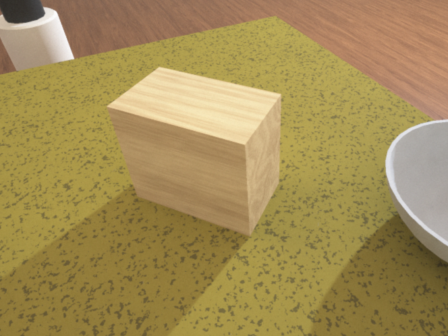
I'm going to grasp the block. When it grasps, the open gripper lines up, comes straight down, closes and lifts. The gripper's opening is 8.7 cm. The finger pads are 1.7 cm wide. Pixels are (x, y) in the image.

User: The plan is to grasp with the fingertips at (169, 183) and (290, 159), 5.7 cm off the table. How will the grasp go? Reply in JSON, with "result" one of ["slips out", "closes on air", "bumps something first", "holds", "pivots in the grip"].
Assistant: {"result": "slips out"}
